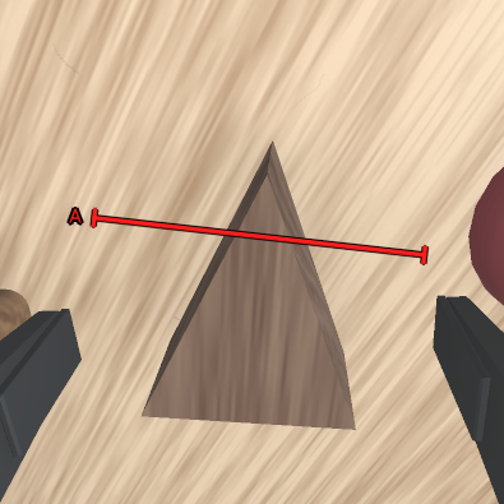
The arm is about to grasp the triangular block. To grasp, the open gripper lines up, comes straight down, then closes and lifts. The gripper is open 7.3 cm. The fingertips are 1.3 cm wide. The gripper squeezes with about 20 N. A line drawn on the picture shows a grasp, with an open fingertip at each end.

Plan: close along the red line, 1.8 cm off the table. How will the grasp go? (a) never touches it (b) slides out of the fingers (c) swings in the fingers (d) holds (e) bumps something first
d
